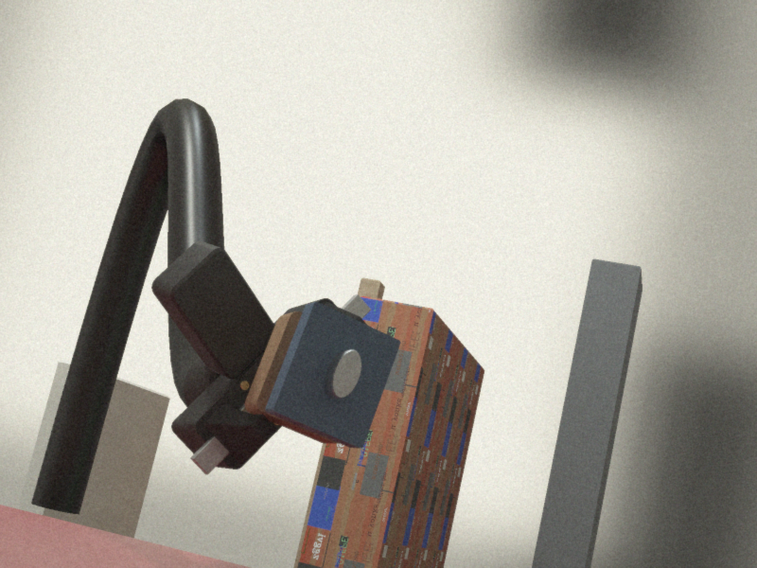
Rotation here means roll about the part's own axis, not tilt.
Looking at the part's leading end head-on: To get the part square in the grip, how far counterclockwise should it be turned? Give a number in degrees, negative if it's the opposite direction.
-24
